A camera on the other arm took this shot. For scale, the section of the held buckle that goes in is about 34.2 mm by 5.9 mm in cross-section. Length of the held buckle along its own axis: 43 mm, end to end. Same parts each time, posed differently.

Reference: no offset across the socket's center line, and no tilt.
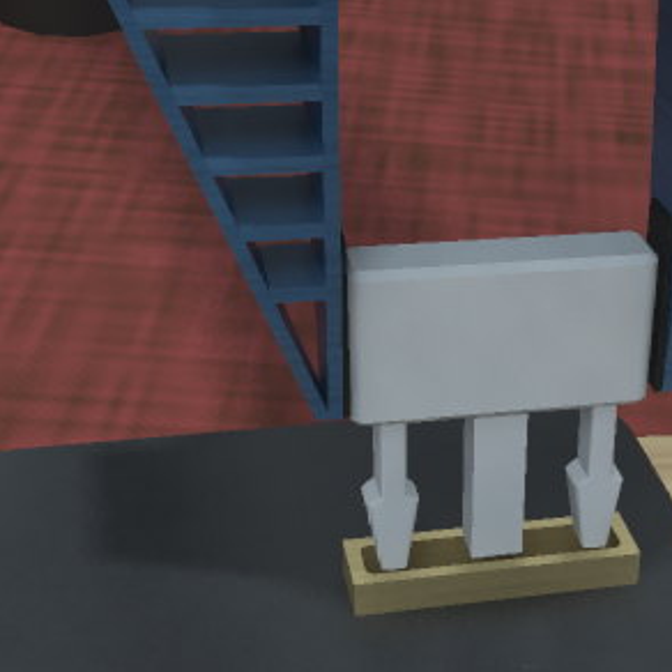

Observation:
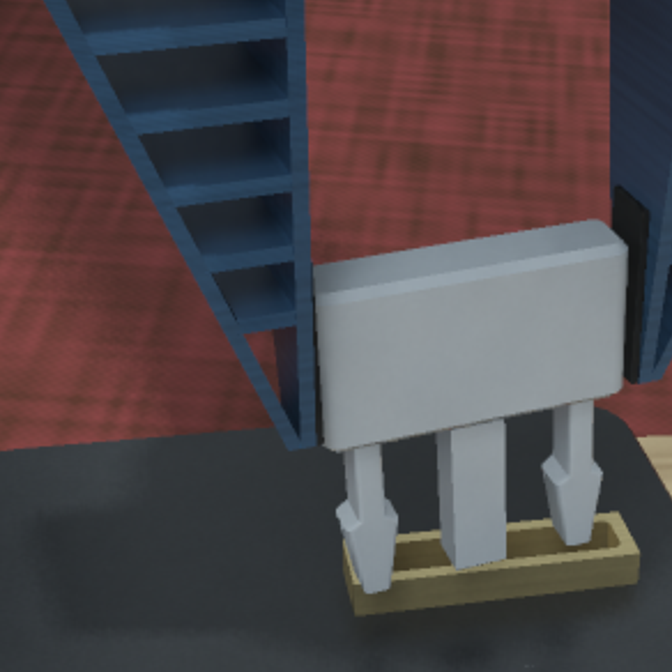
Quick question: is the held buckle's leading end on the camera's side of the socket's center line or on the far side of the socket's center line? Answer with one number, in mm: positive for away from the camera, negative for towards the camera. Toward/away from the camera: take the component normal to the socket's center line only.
-6.7
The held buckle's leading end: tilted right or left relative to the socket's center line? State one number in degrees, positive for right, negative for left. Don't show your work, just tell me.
2
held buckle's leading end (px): (473, 554)
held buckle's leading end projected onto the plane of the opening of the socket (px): (473, 575)
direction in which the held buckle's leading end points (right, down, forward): [-0.01, 0.80, 0.60]

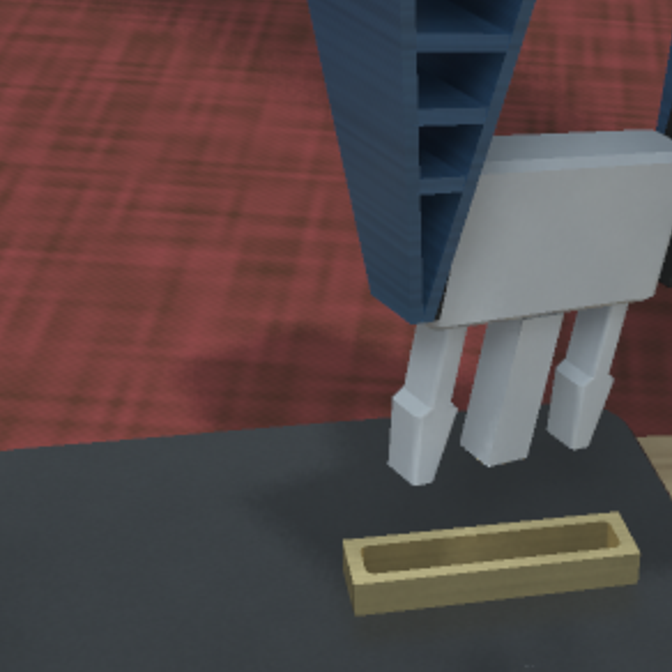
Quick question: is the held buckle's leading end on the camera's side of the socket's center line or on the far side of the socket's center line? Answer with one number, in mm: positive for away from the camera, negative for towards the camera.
3.4
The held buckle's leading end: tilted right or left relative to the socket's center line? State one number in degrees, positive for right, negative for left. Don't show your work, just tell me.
-11
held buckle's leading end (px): (492, 454)
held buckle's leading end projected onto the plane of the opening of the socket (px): (490, 532)
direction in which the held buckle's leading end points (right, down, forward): [-0.23, 0.82, 0.52]

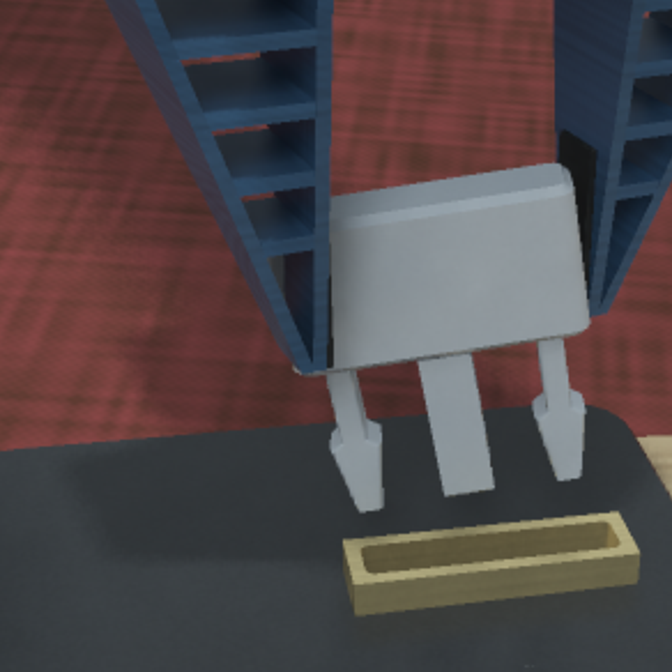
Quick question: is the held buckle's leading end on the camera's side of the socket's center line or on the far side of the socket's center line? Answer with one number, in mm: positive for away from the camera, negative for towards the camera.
8.5
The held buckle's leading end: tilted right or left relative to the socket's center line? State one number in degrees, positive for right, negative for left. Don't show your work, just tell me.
10
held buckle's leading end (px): (468, 482)
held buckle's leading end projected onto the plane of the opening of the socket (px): (468, 511)
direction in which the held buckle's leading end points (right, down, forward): [0.12, 0.79, 0.60]

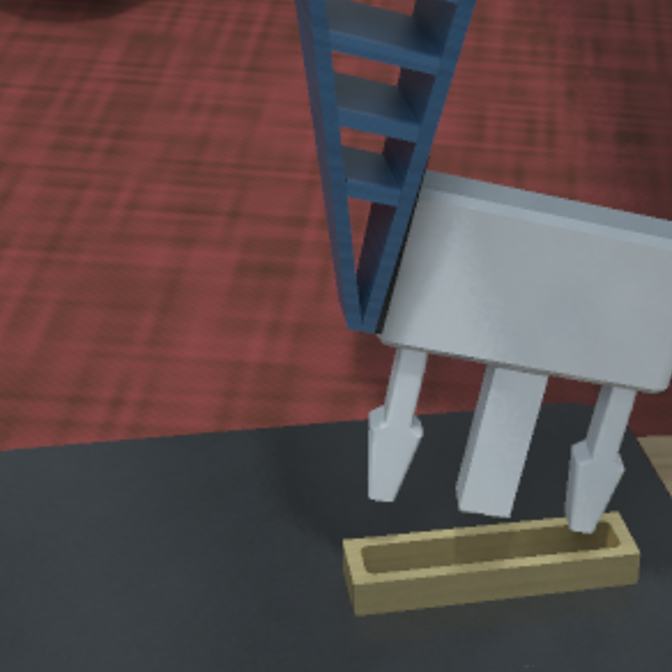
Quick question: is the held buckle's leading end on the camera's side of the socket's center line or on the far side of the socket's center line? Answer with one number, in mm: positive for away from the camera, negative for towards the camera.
2.7
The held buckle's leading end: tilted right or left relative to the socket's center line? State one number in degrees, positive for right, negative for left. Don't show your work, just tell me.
-12
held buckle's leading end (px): (481, 505)
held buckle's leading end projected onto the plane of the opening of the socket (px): (480, 535)
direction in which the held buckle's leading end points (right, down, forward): [-0.25, 0.83, 0.49]

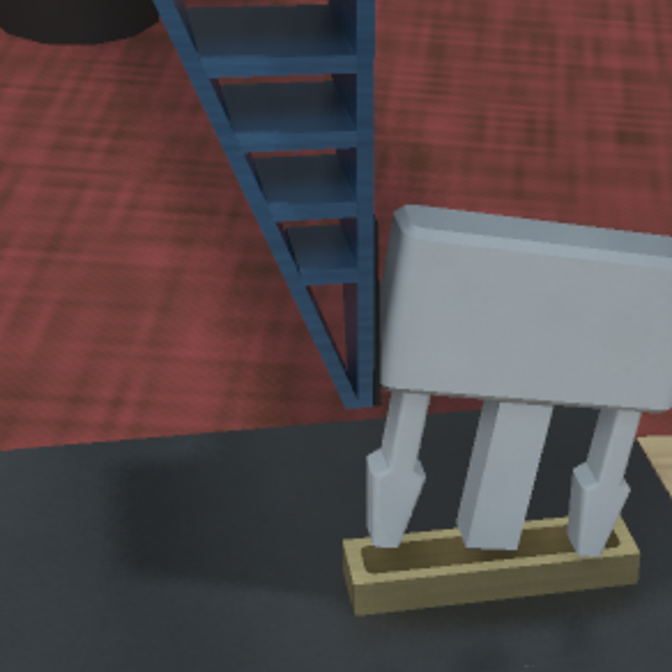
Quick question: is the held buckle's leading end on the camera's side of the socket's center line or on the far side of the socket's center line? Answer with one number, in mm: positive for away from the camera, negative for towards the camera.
-5.5
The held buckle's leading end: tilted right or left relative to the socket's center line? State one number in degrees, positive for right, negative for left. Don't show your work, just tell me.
-10
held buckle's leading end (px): (485, 539)
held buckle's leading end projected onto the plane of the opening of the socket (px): (484, 570)
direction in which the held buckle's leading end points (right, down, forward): [-0.23, 0.83, 0.51]
